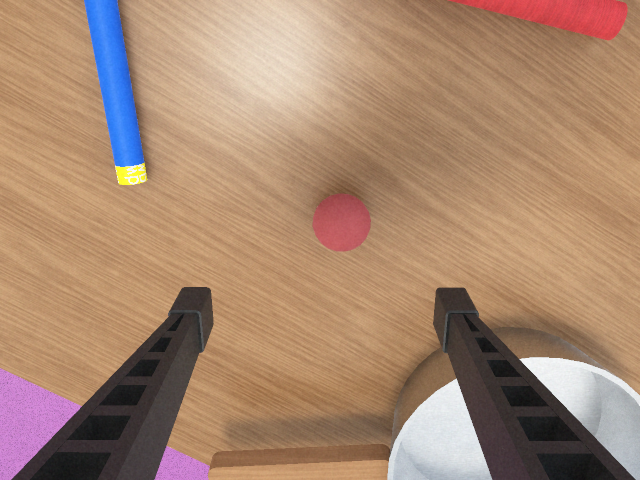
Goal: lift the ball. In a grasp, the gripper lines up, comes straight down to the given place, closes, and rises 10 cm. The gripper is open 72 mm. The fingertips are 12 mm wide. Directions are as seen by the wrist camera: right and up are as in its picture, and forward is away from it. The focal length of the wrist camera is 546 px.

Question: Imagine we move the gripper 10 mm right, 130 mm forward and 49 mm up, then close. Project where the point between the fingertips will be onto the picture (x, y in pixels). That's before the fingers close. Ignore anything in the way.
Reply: (339, 191)

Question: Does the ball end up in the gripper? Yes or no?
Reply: No
